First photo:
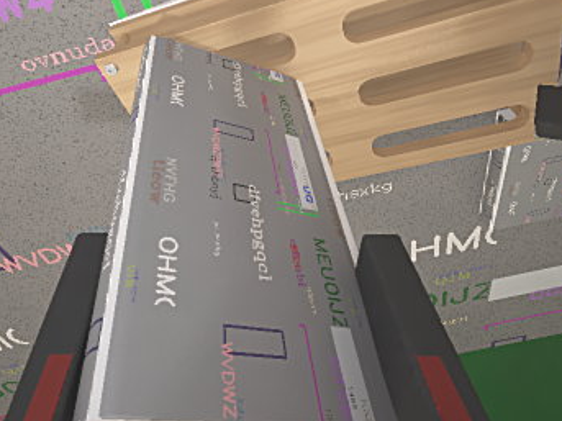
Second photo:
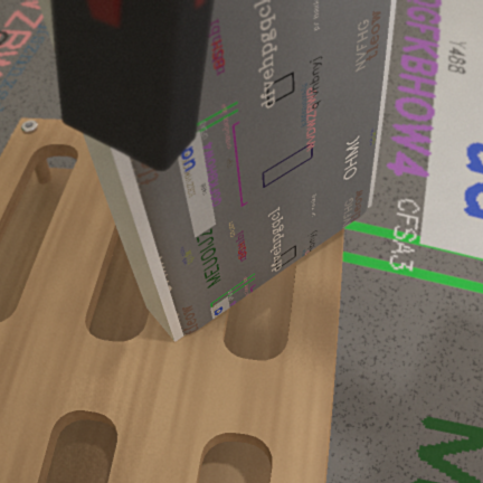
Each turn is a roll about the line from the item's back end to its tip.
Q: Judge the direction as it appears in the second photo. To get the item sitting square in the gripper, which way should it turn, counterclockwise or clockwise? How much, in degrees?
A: counterclockwise, 23.5 deg
